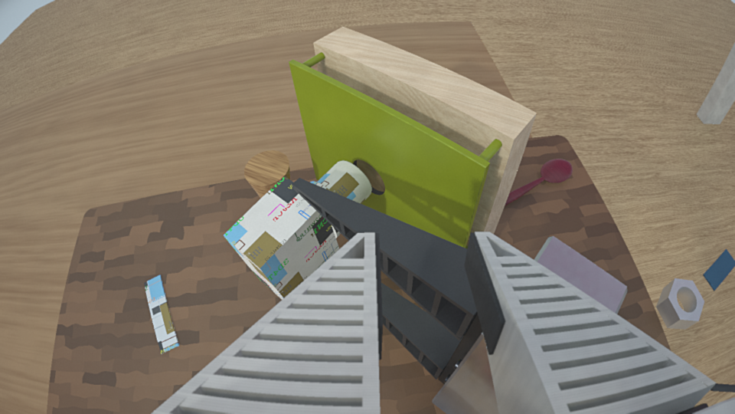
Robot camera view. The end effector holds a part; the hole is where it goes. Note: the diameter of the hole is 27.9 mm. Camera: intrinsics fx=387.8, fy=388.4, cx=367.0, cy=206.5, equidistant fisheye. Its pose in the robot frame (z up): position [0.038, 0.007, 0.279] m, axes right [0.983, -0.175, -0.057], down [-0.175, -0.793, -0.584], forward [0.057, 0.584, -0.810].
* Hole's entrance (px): x=368, y=177
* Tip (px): x=354, y=177
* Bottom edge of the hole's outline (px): x=382, y=194
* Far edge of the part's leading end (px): x=348, y=183
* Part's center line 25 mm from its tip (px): x=326, y=205
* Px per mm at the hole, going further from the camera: 0.7
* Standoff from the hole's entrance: 12 mm
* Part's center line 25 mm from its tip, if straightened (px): x=324, y=203
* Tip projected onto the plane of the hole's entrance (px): x=368, y=166
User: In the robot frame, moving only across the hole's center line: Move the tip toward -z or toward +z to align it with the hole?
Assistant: -z
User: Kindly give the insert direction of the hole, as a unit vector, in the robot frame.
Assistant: [0.79, 0.61, 0.00]
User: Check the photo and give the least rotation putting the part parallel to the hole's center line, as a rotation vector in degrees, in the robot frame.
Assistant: [-2, 3, -3]
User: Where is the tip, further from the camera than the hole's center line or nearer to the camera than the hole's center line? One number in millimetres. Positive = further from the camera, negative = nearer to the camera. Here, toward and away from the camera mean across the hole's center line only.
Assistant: -10
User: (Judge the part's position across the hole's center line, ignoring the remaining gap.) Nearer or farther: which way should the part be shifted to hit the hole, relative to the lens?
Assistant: Farther
